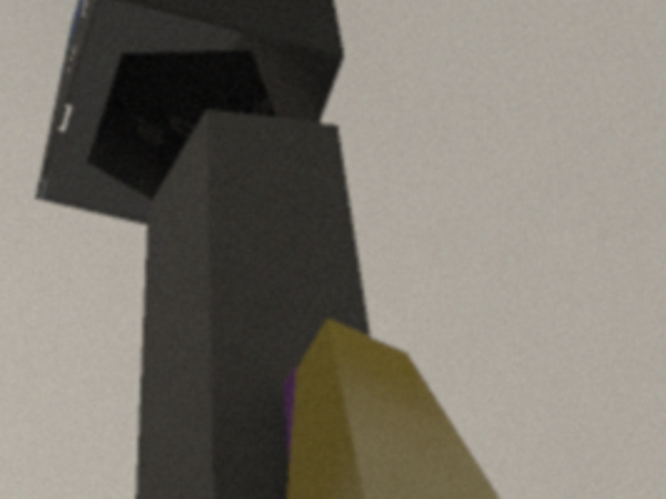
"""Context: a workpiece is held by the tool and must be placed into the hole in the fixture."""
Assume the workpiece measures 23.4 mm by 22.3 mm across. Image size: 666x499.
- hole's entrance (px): (188,129)
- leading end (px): (257,192)
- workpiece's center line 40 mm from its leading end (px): (275,469)
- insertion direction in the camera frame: [-0.10, -0.35, 0.93]
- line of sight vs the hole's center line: 28.9°
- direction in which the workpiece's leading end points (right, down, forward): [-0.11, -0.43, 0.90]
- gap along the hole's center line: 0.94 cm
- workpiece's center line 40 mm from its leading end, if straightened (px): (270,436)
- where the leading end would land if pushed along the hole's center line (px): (255,149)
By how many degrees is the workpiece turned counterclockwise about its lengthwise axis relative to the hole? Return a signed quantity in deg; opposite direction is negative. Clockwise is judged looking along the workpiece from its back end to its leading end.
-9.9
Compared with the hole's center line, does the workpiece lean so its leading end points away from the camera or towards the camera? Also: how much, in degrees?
towards, 5.3°
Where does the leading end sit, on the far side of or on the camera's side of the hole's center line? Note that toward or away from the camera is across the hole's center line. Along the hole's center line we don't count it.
far side
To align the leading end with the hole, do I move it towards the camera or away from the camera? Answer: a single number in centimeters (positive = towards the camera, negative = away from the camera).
0.29
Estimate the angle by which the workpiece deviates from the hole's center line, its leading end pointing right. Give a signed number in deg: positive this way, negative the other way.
-0.6
